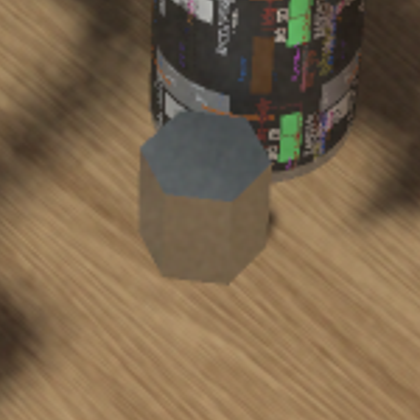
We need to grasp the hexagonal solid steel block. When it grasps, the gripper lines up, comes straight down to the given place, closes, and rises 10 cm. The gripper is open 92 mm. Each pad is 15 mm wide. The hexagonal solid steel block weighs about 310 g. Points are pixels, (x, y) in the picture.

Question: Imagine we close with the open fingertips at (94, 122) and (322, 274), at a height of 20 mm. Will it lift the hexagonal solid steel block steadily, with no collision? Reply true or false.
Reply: true
